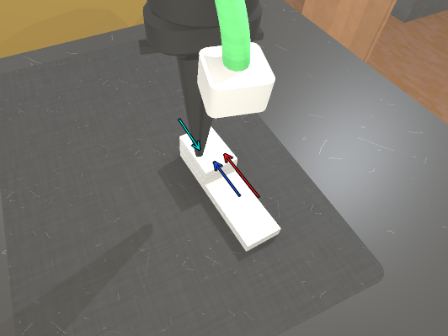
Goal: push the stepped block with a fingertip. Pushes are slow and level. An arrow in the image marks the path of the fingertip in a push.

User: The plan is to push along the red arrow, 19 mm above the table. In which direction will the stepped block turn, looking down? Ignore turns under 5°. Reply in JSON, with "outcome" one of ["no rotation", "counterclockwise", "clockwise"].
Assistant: {"outcome": "counterclockwise"}
